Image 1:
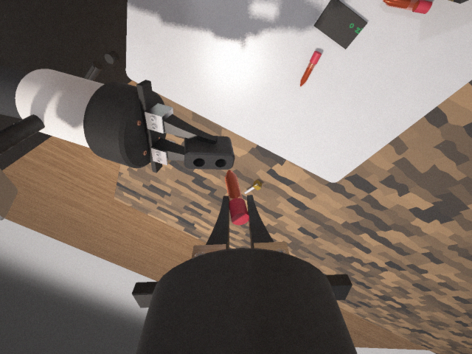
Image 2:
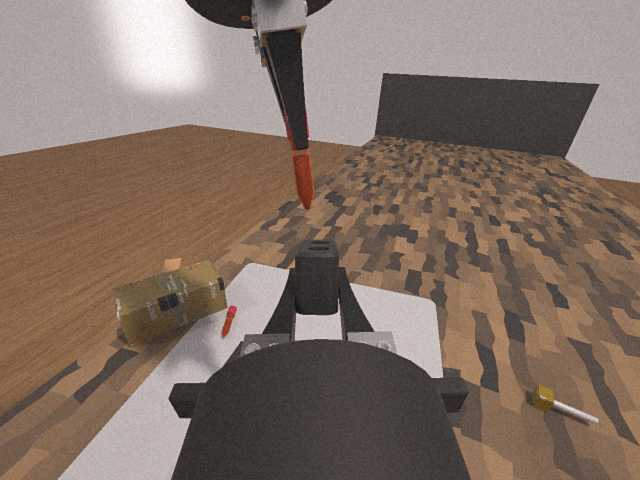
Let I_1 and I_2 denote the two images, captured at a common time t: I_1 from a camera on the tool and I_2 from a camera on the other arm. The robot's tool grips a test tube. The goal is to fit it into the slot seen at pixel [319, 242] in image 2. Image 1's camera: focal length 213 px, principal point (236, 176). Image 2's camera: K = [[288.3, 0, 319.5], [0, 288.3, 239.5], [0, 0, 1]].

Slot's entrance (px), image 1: (220, 163)
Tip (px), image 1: (229, 170)
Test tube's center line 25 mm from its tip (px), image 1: (233, 190)
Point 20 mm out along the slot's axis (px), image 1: (223, 178)
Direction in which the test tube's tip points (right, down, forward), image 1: [-0.16, -0.62, 0.77]
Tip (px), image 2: (307, 210)
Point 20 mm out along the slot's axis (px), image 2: (320, 205)
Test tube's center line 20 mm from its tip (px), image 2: (303, 174)
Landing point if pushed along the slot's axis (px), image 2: (307, 241)
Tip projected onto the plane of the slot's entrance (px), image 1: (226, 157)
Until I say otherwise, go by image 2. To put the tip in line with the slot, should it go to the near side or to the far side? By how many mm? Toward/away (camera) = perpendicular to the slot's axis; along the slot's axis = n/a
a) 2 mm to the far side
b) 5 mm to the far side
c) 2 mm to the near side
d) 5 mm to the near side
d
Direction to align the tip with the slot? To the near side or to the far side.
Near side
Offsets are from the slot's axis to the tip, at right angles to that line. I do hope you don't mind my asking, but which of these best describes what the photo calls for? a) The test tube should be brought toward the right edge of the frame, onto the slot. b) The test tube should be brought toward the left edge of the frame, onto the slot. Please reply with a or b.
a
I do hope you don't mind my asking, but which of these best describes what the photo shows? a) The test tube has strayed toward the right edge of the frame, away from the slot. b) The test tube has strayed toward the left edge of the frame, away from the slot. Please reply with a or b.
b
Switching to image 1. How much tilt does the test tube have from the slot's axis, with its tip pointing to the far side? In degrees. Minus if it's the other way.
7
